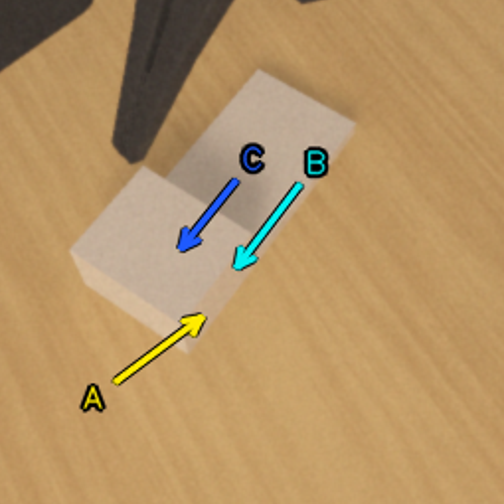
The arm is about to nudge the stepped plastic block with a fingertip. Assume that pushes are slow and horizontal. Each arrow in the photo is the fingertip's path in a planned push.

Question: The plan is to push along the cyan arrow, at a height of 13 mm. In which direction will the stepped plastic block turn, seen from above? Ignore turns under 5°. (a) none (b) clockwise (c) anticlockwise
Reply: b
